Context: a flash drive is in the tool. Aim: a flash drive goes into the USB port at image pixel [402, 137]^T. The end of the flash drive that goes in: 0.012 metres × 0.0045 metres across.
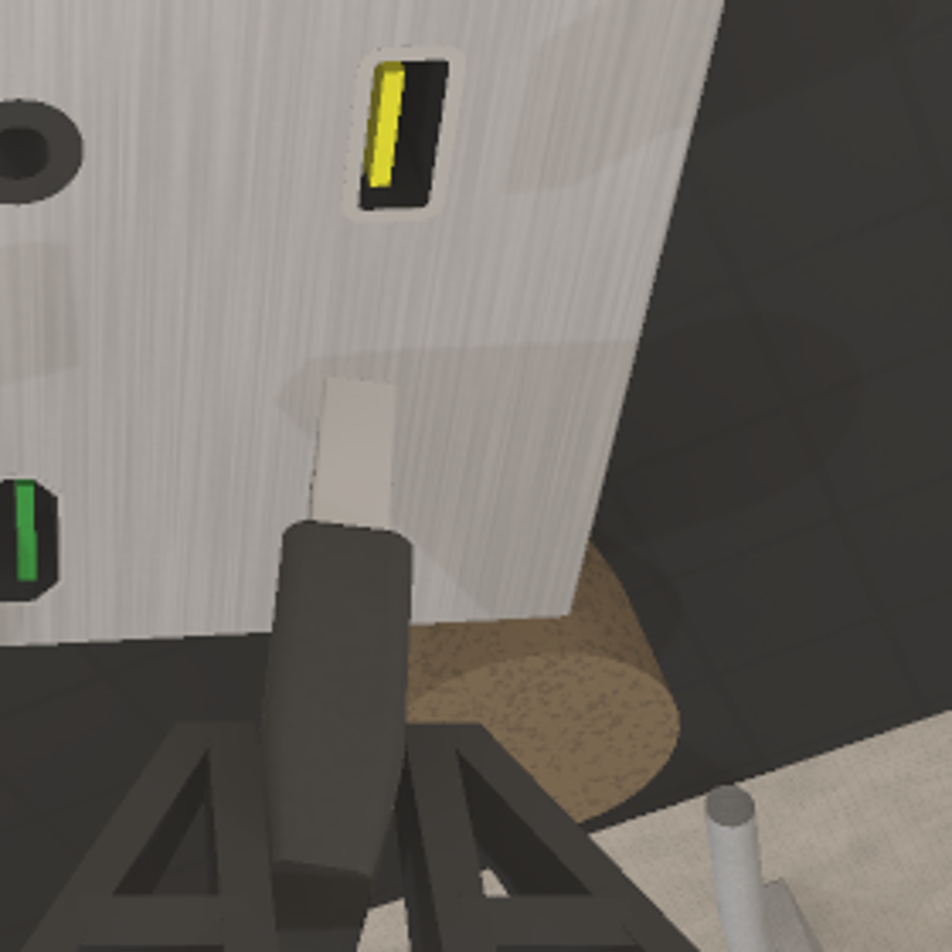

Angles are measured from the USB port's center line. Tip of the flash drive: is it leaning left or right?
Right.
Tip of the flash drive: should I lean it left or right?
Left.
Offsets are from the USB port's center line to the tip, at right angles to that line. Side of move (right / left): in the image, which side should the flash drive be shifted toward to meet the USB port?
Right
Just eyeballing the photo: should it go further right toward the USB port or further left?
It should go further right.
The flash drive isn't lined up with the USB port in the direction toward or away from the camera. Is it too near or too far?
Too far
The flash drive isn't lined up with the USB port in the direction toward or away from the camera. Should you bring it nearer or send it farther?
Nearer
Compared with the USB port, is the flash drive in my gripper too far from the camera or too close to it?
It's too far from the camera.
